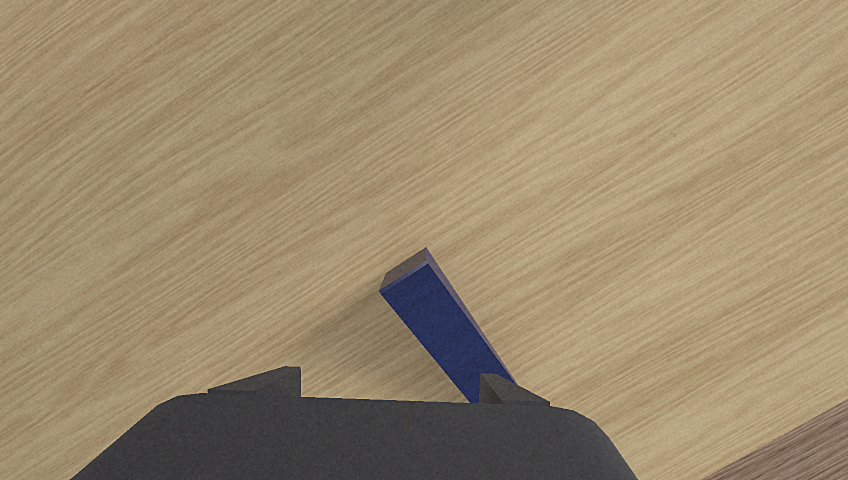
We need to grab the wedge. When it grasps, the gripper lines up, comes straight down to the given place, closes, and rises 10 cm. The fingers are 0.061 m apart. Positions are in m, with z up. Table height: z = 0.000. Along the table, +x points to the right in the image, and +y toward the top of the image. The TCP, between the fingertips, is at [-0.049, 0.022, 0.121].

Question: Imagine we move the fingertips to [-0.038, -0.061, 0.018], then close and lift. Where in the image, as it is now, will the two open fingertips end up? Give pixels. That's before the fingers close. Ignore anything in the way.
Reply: [371, 442] and [476, 446]

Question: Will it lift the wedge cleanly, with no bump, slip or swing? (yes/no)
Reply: no

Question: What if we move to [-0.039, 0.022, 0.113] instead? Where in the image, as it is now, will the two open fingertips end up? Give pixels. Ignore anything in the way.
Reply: [333, 374] and [504, 380]

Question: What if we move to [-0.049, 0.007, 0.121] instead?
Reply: [302, 422] and [478, 429]

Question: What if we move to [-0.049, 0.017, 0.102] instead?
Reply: [313, 374] and [473, 379]

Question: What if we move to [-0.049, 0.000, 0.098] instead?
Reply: [317, 411] and [472, 417]

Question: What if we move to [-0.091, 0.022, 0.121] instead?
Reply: [178, 383] and [357, 389]

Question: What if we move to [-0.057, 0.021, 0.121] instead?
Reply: [279, 385] and [457, 391]

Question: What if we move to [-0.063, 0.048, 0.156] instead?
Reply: [208, 346] and [441, 355]
